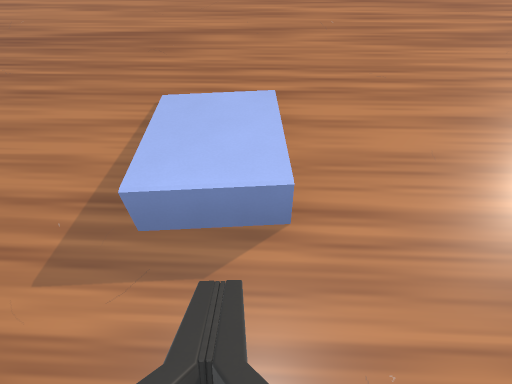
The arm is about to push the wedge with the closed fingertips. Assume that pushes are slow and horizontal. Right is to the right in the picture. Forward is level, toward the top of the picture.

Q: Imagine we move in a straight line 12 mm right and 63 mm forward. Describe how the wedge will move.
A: It slides, and turns counterclockwise by about 25° (seen from above).
